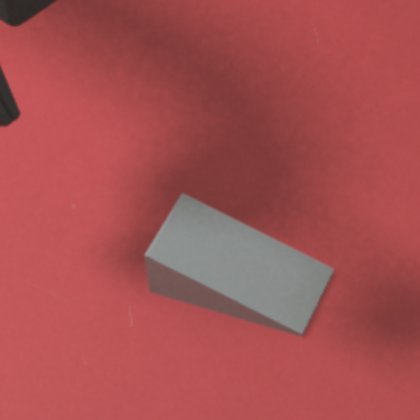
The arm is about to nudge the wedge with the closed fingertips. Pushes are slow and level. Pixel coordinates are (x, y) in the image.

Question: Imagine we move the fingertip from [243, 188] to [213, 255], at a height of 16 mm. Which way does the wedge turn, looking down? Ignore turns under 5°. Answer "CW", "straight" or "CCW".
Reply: CCW
